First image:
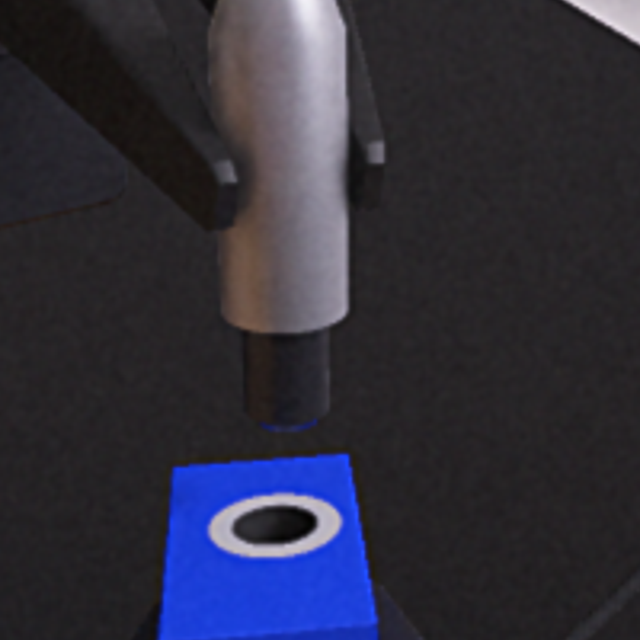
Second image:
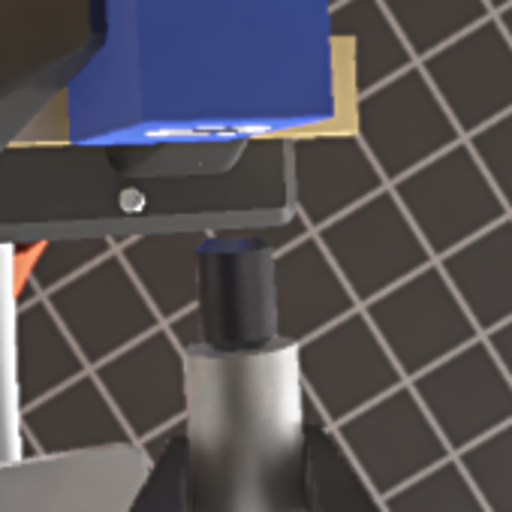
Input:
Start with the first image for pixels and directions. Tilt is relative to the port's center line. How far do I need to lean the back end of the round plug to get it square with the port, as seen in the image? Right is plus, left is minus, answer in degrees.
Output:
-1.8°
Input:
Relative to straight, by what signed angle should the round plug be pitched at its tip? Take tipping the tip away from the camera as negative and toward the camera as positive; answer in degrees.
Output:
+3.9°
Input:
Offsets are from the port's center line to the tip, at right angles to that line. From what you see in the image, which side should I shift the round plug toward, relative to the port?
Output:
The left
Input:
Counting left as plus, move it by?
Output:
2 mm
